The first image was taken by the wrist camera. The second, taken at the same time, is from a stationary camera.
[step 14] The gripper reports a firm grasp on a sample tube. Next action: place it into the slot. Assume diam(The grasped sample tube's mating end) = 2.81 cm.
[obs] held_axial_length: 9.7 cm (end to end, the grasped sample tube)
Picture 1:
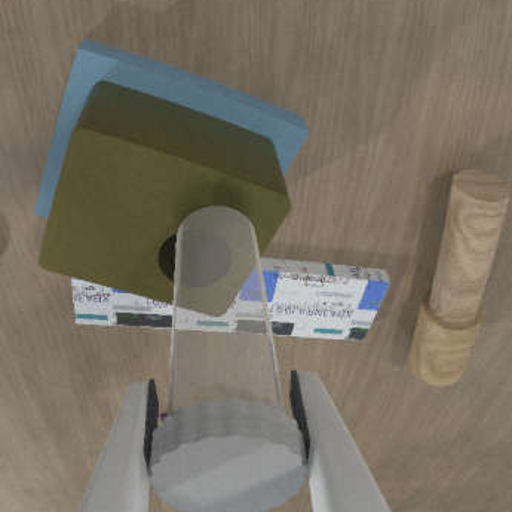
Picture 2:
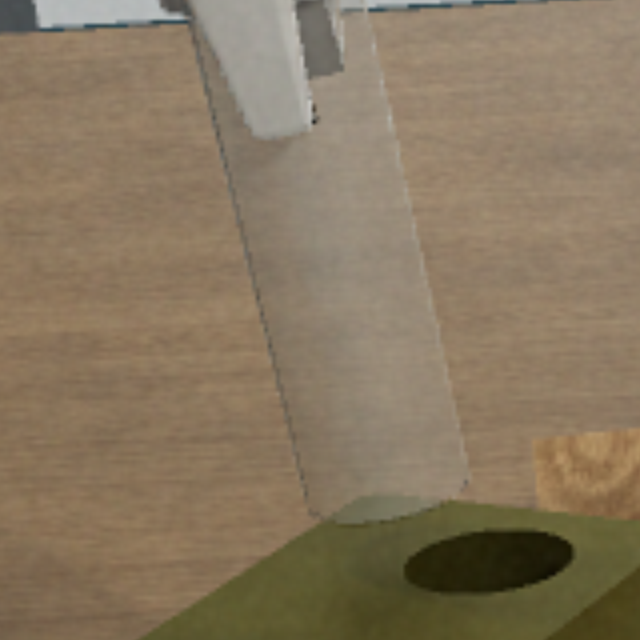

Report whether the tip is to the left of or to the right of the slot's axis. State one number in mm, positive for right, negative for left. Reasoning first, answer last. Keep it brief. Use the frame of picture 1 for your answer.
Tip at (216, 239), slot at (194, 259)
Gap along the axis ≈ 9.6 mm
Pushed straight in, it lands at (215, 223)
Its miss has a component of 21.6 px right
Scale that way ≈ 2.66 px/mm
Offset = 21.6 / 2.66 = 8.1 mm
So: 8.1
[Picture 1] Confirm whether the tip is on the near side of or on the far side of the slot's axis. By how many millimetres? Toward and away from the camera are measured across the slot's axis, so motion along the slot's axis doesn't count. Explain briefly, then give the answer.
Picture 1: tip at (216, 239), slot at (194, 259)
Picture 2: tip at (389, 496), slot at (489, 561)
Let g be the gap along the axis, d the offset away from picture 1's camera, and s the offset to the right in picture 1
s ≈ 8.1 mm
In picture 1 it looks -7.1 mm out along the axis: 0.63 g + 0.78 d - 0.02 s = -7.1
In picture 2 it looks 12.9 mm out along the axis: 0.93 g - 0.06 d + 0.36 s = 12.9
Solving: g = 9.7 mm, d = -16.7 mm
So: 16.7 mm to the near side
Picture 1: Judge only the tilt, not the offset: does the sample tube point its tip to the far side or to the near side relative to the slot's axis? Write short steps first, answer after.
Tip at (216, 239)
50 mm back along its center line: (221, 336)
If it were straight, that would be at (222, 346)
The difference has a component of 9.5 px to the near side
At about 2.38 px/mm, that's 9.5 / 2.38 = 4.0 mm
Its back end leans asin(4.0 / 50) = 5° that way, so its tip points to the far side
So: far side
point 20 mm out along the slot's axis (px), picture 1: (195, 294)
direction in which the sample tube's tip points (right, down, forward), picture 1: [0.02, -0.70, 0.71]
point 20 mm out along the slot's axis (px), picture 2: (474, 449)
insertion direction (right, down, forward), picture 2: [0.06, 0.90, 0.43]
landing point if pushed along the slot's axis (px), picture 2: (397, 549)
